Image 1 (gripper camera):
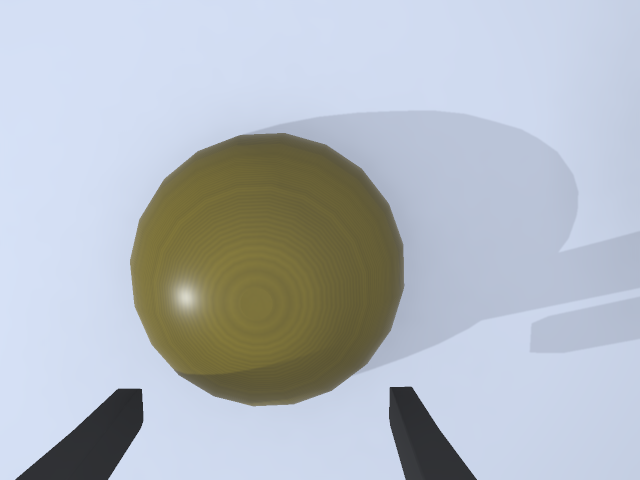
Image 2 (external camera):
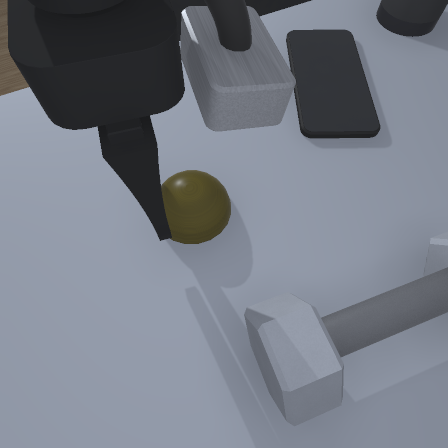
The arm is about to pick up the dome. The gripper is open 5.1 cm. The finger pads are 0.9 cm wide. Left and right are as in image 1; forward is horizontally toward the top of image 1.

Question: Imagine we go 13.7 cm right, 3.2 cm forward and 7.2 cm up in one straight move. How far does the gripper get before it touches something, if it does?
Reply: All the way
